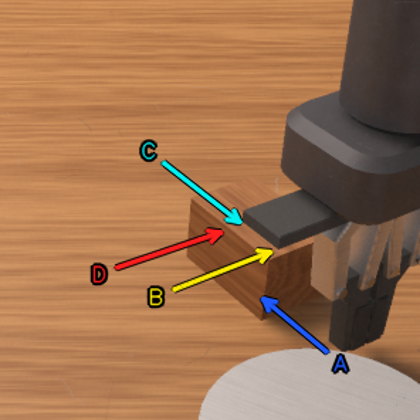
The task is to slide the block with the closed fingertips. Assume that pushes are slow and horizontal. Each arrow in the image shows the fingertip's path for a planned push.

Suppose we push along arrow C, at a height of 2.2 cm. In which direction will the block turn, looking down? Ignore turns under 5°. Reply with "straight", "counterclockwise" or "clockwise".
straight
